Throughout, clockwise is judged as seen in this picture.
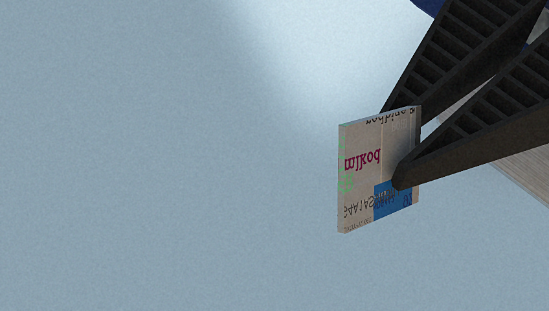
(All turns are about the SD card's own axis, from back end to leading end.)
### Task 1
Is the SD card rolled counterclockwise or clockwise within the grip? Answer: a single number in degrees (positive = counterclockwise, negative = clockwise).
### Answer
30.5
